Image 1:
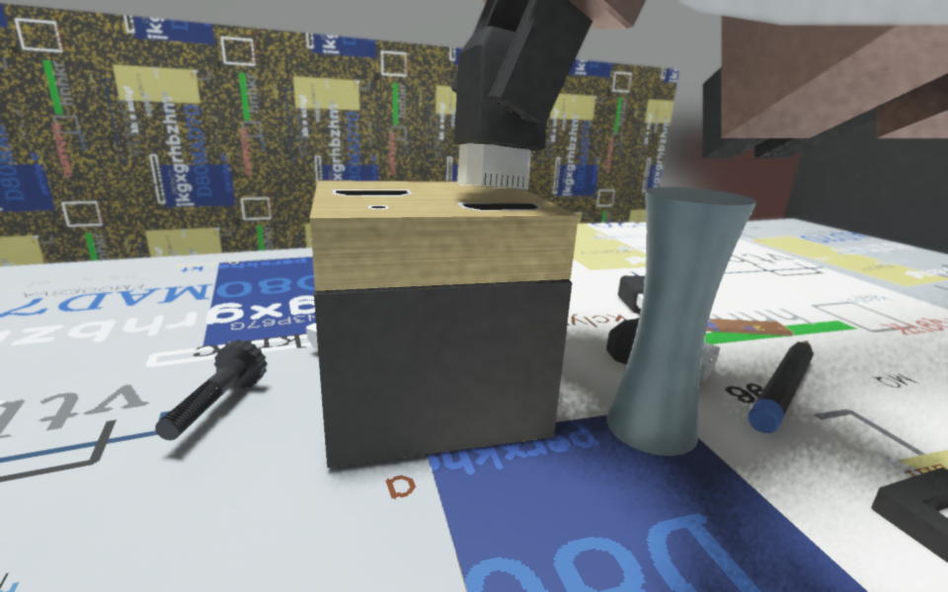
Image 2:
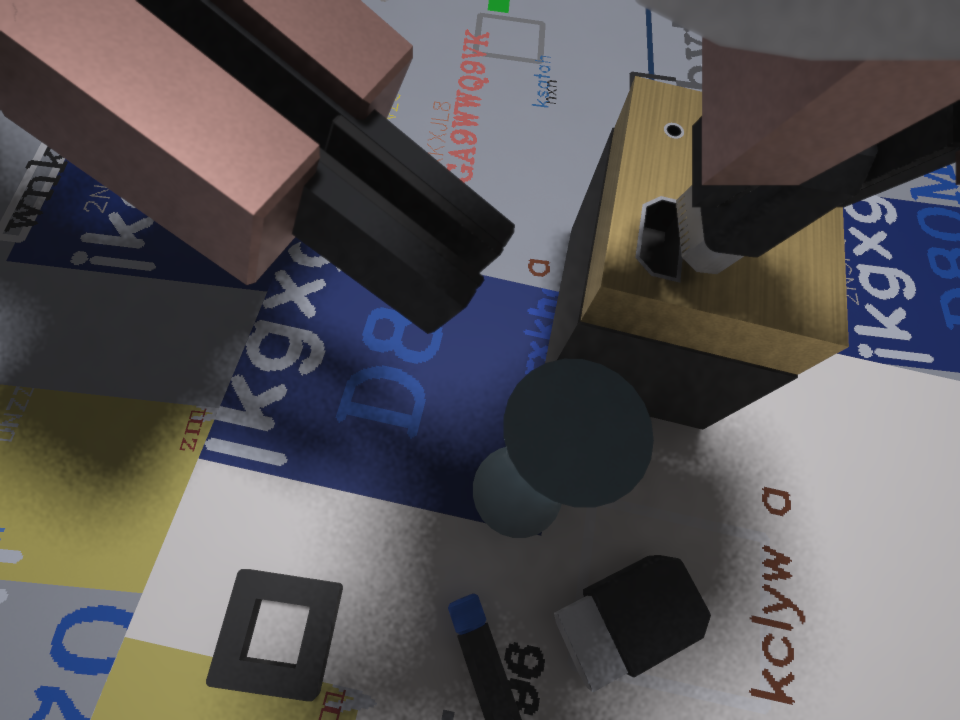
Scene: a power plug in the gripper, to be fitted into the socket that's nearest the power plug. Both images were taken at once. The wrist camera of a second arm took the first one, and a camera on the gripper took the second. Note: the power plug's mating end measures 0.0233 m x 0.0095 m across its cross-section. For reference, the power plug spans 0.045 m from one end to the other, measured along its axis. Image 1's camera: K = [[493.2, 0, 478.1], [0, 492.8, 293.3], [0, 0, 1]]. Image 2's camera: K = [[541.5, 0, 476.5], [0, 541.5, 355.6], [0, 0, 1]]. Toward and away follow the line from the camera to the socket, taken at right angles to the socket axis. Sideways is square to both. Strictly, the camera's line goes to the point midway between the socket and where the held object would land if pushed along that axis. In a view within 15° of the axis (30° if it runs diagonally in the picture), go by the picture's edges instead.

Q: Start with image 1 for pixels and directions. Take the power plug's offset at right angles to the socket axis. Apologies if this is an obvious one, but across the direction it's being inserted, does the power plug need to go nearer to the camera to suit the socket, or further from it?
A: nearer
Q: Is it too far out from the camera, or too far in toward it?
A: Too far out from the camera, 7 mm.
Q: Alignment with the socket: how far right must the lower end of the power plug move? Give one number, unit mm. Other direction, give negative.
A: 2
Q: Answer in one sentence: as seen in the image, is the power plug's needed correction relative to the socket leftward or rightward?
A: Its needed correction is rightward.
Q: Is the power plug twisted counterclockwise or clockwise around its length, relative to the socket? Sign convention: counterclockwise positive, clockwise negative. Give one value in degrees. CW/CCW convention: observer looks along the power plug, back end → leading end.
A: 13
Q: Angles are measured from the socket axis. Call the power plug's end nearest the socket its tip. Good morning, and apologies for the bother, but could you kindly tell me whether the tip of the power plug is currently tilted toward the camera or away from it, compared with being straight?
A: Toward
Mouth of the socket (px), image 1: (501, 206)
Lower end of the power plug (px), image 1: (496, 187)
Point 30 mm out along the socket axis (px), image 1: (508, 104)
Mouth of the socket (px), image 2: (661, 235)
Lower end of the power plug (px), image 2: (694, 231)
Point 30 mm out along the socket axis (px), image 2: (716, 153)
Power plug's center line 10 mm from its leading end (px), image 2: (719, 210)
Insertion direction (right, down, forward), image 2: [-0.08, 0.38, 0.92]
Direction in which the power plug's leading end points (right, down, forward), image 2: [-0.22, 0.28, 0.94]
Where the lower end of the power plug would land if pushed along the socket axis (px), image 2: (686, 241)
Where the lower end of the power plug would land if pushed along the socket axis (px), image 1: (495, 202)
